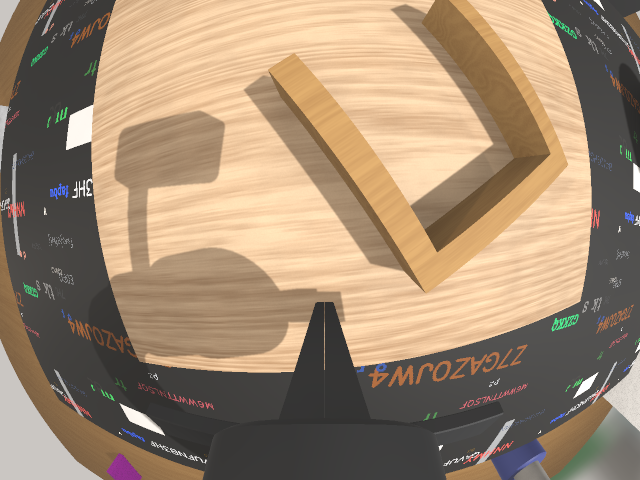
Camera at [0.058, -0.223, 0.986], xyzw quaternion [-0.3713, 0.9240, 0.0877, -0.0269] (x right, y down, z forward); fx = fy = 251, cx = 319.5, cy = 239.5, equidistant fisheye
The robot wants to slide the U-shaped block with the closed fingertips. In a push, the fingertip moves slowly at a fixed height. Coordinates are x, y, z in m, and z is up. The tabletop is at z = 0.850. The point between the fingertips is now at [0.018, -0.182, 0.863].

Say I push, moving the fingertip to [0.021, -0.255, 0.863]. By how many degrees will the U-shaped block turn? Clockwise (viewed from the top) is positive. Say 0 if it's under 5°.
0

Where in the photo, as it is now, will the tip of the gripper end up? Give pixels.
[419, 201]

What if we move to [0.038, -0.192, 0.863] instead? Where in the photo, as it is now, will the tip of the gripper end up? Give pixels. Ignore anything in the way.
[309, 267]

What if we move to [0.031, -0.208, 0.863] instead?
[342, 254]

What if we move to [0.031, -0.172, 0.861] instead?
[294, 300]

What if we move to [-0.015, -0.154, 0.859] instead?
[330, 362]

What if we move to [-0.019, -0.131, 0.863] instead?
[310, 388]

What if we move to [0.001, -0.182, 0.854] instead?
[345, 315]
